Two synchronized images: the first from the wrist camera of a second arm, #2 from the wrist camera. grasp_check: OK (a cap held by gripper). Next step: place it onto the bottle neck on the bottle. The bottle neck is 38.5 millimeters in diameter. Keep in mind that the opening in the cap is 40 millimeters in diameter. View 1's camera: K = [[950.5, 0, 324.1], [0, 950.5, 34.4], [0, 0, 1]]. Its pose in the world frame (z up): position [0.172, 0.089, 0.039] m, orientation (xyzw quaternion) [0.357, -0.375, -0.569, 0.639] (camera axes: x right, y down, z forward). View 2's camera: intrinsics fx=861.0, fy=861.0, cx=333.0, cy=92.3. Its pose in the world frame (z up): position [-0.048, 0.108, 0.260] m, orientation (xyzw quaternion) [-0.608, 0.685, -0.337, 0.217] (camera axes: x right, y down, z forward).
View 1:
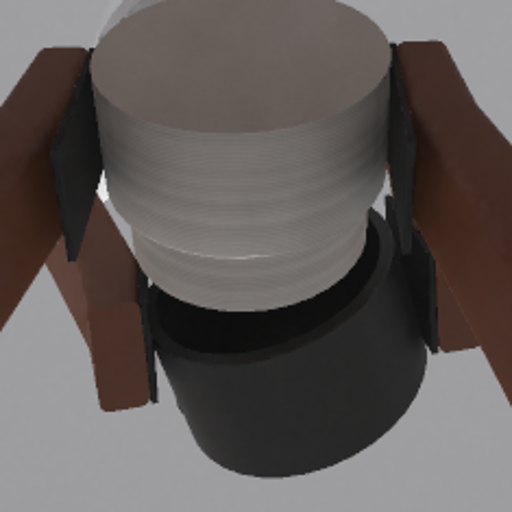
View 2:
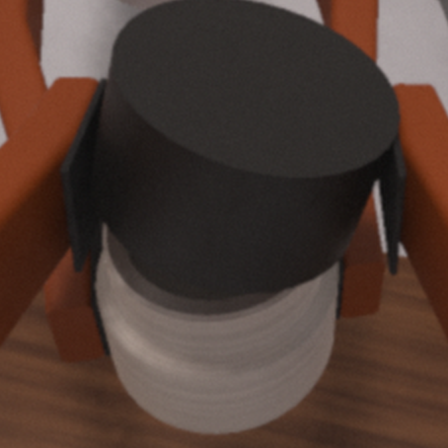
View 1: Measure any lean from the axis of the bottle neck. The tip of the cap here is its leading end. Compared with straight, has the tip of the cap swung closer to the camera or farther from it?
farther
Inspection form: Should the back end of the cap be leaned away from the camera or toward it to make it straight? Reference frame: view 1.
The back end should be leaned 6.8° away from the camera.
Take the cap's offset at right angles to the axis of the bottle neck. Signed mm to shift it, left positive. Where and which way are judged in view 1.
2.5 mm
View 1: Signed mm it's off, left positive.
-2.5 mm
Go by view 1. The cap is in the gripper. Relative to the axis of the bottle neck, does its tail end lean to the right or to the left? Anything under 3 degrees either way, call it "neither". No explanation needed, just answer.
right
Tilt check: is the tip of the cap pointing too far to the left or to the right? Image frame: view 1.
left
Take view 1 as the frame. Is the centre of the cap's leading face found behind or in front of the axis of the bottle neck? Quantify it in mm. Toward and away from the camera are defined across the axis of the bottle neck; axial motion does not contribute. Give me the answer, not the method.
behind, 0.3 mm
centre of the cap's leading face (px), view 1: (267, 269)
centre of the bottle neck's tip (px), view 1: (250, 231)
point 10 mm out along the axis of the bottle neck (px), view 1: (253, 277)
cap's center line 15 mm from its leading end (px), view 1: (292, 336)
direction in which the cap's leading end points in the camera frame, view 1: [-0.27, -0.89, -0.37]
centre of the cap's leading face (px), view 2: (227, 189)
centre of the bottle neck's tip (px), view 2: (215, 221)
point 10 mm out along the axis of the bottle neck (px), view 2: (212, 184)
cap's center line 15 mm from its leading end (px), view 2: (248, 120)
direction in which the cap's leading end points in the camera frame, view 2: [-0.29, 0.78, 0.55]
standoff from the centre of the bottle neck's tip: 8.8 mm
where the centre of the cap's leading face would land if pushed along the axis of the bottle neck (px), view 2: (229, 221)
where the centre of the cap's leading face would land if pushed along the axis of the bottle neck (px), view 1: (265, 228)
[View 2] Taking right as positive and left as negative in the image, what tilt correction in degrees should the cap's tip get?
15.3°
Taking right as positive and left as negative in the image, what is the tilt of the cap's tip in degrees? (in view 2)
-15.3°
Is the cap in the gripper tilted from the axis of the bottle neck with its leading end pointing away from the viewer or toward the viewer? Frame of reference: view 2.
toward
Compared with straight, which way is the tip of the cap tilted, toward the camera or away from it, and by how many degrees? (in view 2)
Toward the camera, 6.8°
